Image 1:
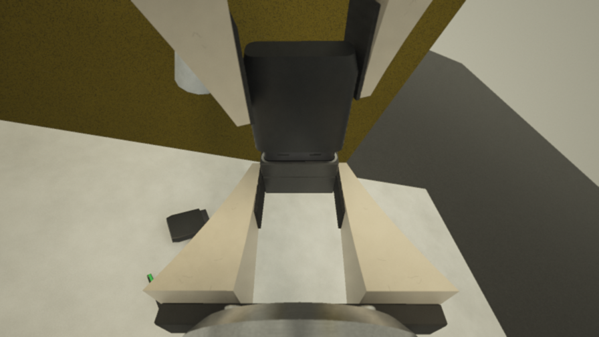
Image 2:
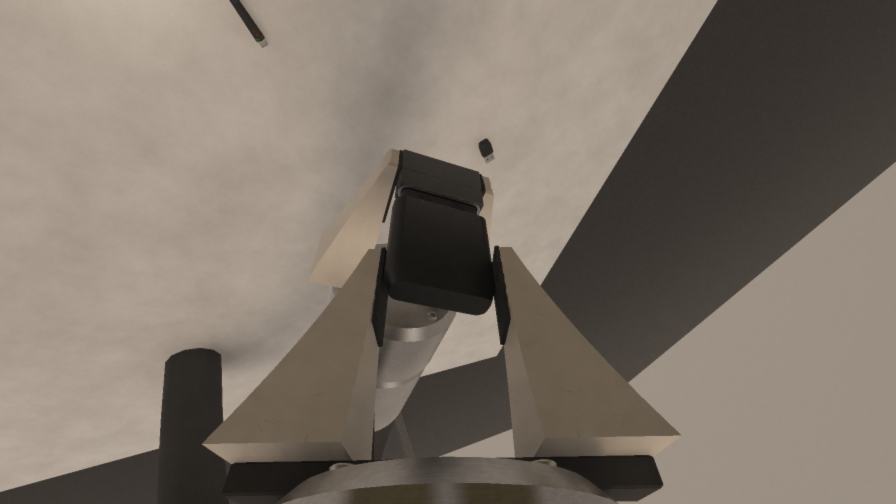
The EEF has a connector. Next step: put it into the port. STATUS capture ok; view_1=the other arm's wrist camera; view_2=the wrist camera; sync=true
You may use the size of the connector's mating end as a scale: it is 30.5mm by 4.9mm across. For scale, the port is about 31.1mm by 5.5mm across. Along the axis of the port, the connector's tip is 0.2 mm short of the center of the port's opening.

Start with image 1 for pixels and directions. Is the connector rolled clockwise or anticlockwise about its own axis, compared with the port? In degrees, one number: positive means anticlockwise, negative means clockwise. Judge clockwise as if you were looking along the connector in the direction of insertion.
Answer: 0
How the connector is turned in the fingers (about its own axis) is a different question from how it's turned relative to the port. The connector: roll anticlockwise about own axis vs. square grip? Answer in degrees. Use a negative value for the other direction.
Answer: -20
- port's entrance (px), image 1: [299, 156]
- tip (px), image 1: [299, 156]
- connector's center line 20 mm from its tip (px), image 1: [299, 120]
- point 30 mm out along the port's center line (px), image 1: [299, 98]
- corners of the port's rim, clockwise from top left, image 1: [264, 152], [333, 151], [334, 161], [263, 161]
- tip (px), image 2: [439, 202]
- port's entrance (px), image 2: [439, 202]
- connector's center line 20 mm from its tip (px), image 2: [440, 238]
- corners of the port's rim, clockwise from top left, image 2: [403, 185], [479, 206], [473, 217], [399, 197]
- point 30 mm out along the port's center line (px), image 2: [440, 258]
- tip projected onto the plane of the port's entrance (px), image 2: [439, 202]
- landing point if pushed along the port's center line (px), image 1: [299, 156]
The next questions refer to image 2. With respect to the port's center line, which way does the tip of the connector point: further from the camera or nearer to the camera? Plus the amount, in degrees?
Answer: 0°
